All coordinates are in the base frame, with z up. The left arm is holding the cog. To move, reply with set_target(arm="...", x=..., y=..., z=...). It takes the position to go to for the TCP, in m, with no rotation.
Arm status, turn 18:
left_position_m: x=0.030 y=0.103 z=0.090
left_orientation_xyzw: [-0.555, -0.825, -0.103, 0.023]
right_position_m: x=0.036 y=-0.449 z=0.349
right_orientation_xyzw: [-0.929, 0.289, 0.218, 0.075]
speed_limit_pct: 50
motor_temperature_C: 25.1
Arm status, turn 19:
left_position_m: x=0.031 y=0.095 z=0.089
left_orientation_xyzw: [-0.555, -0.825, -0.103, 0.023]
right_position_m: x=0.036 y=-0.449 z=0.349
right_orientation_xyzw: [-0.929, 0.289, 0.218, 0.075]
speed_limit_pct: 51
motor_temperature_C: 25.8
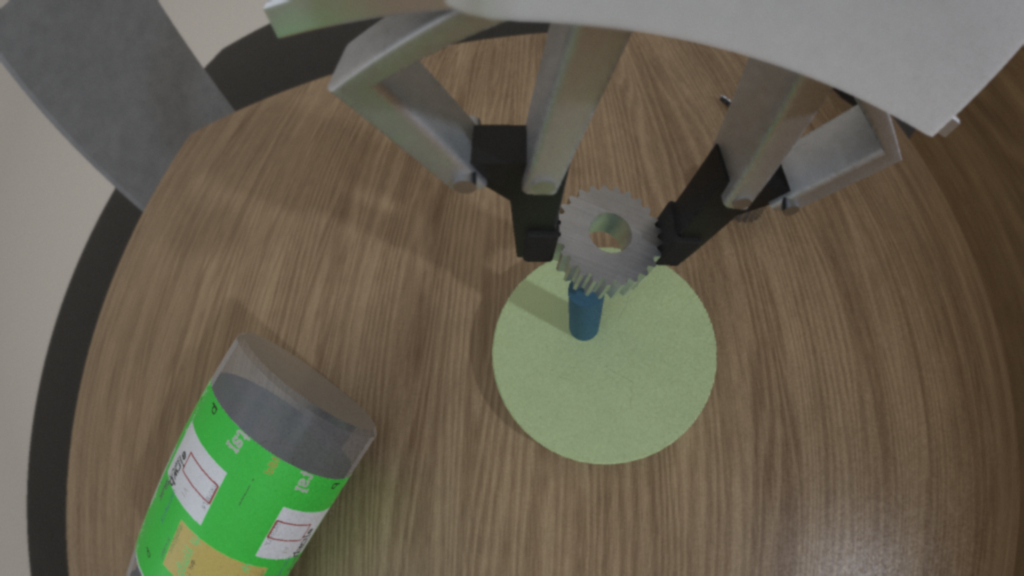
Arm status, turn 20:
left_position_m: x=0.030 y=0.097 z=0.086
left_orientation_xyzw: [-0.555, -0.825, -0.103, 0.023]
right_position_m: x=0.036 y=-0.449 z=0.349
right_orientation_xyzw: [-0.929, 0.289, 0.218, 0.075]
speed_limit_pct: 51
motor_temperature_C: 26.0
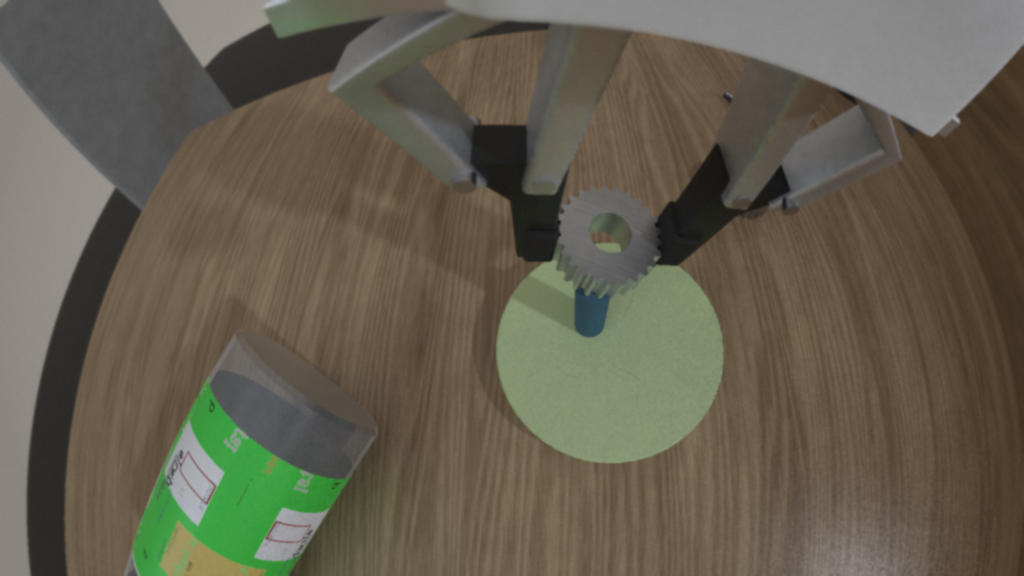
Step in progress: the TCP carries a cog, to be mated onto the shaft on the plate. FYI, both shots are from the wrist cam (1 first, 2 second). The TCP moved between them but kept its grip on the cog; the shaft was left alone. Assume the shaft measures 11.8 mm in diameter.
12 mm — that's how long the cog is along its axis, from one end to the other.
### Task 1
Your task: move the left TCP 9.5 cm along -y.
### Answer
set_target(arm="left", x=0.030, y=0.002, z=0.086)
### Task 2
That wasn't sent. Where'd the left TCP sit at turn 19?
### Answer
x=0.031 y=0.095 z=0.089
